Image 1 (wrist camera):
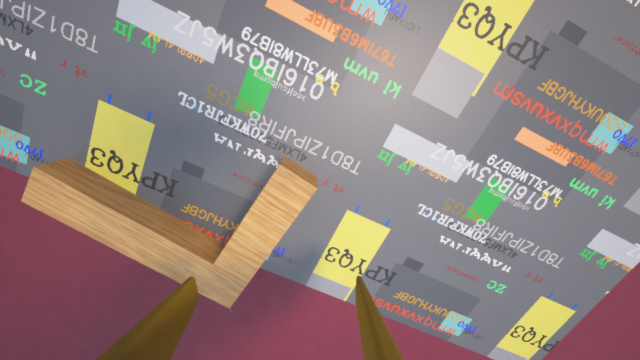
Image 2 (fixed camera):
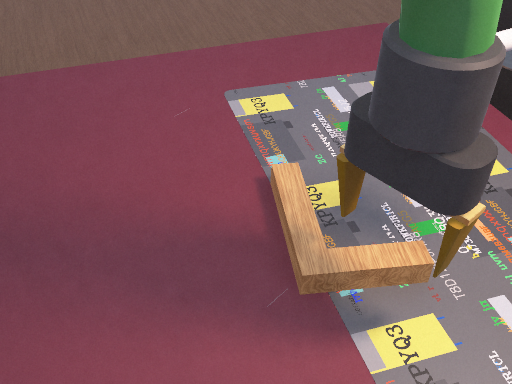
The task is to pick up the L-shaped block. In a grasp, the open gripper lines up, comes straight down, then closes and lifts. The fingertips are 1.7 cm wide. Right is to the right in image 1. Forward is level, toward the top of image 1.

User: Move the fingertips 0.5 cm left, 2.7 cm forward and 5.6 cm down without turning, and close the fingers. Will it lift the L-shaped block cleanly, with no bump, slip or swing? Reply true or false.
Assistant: true
